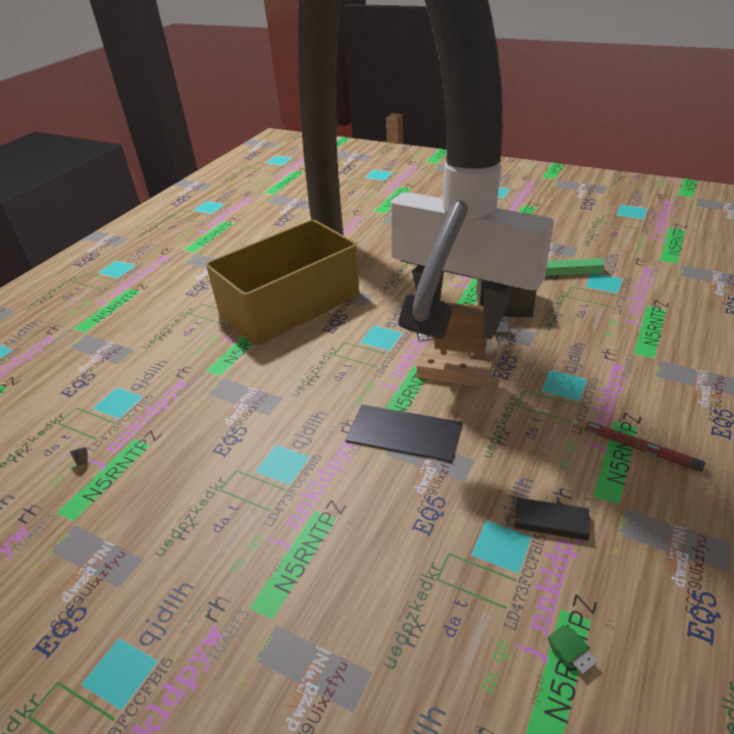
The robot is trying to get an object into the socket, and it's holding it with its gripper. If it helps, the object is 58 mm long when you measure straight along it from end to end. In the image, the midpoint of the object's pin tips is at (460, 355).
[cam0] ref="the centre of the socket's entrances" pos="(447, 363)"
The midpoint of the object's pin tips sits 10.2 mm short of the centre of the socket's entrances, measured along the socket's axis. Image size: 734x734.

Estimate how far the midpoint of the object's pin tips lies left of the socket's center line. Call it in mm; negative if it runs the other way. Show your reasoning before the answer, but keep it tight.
Lower end at (460, 355), socket at (447, 363)
Gap along the axis ≈ 10.2 mm
Pushed straight in, it lands at (459, 363)
Its miss has a component of 12.5 px right
Scale that way ≈ 0.99 px/mm
Offset = 12.5 / 0.99 = 12.6 mm
Answer: -12.6
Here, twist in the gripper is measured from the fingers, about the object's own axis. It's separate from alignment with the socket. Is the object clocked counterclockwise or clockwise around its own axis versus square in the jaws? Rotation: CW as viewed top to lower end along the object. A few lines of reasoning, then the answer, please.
Across its lower end, its midline runs from (440, 353) to (479, 357)
Square in the fingers, that would run from (442, 350) to (478, 360)
So it's rolled about 15° counterclockwise
Answer: counterclockwise
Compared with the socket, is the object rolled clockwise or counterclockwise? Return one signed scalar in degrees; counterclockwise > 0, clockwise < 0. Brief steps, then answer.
Across its lower end, its midline runs from (440, 353) to (479, 357)
Matched to the socket, that would run from (440, 352) to (479, 357)
So it's rolled about 1° counterclockwise
Answer: 1
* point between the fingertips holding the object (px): (459, 329)
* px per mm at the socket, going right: 1.0
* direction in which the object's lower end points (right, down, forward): [0.07, 0.76, 0.64]
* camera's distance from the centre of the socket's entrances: 62.7 cm
